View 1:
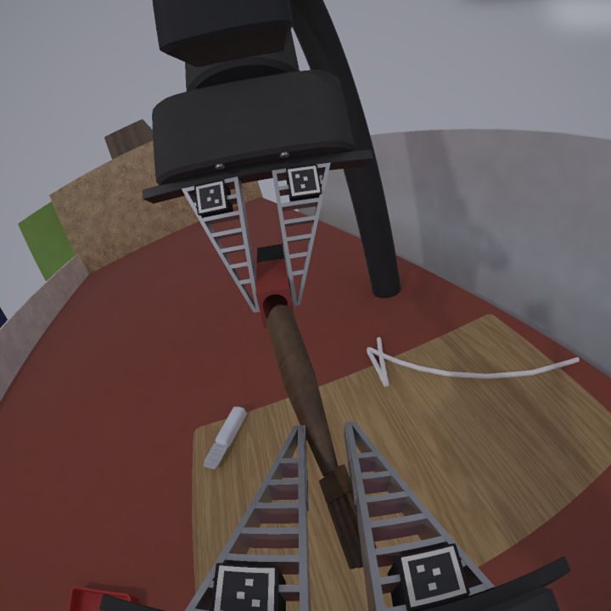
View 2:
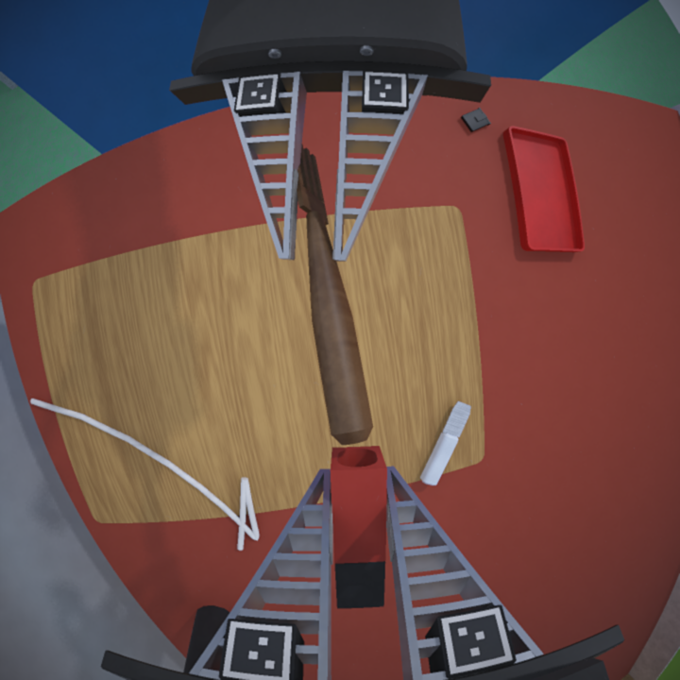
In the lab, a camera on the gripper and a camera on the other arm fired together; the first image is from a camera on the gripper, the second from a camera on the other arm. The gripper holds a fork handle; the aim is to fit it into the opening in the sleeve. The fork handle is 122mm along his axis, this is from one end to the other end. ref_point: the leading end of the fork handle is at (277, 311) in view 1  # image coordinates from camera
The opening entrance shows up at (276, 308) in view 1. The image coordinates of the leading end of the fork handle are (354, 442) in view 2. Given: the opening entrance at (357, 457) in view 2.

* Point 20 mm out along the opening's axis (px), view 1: (277, 332)
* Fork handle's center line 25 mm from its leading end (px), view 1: (289, 350)
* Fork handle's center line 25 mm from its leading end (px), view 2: (341, 367)
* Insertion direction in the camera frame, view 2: [0.03, 1.00, 0.03]
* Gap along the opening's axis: 6 mm
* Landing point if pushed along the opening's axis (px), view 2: (355, 459)
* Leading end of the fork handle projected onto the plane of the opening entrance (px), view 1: (276, 305)
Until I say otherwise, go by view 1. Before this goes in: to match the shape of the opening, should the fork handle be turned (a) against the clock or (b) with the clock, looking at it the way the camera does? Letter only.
a
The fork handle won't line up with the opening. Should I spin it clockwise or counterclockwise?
Spin it 26° counterclockwise.
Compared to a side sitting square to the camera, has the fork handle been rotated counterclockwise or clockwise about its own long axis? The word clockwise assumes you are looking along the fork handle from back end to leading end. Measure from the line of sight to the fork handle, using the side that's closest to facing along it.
Clockwise
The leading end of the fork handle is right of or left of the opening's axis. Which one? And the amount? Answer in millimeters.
Right, 1 mm
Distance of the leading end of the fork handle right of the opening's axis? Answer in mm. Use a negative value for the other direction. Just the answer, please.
+1
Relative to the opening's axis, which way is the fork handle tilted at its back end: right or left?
Right
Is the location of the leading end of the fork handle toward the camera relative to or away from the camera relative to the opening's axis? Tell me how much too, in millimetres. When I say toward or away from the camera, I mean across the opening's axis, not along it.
Toward, 2 mm
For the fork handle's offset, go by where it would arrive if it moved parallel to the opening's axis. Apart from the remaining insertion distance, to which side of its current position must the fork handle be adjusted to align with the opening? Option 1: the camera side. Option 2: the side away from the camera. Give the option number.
2
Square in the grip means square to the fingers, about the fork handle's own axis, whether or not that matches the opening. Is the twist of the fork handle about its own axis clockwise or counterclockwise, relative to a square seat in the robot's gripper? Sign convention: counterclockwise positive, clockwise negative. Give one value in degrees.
-25
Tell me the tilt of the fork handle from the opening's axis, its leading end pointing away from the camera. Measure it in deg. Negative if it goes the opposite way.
-13
